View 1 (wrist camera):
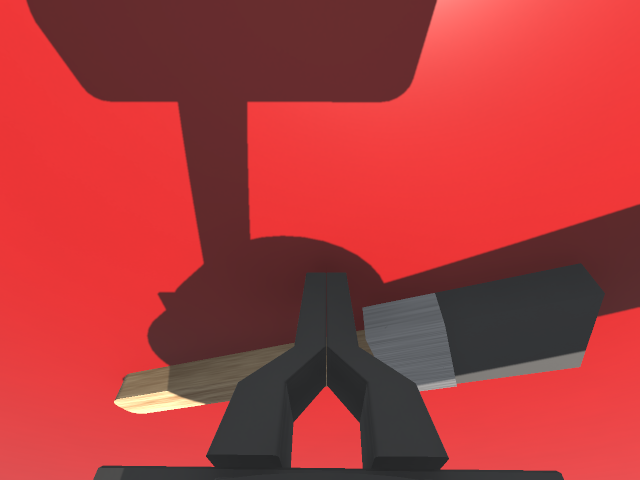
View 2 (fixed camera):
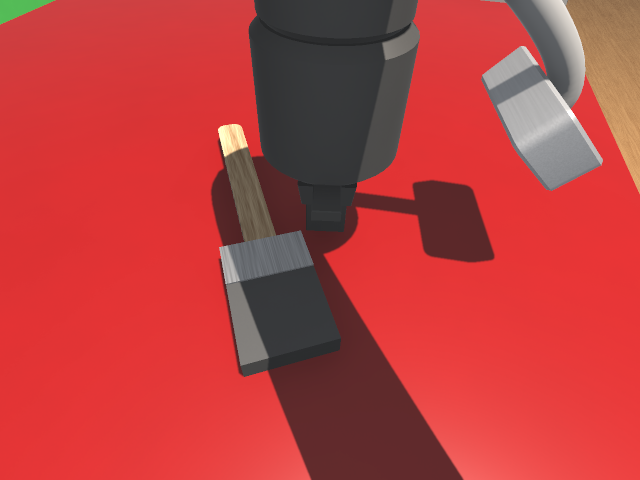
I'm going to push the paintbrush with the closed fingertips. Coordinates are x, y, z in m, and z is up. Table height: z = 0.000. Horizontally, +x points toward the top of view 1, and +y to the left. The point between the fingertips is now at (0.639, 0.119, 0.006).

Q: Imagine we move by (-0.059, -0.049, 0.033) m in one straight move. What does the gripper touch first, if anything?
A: The paintbrush
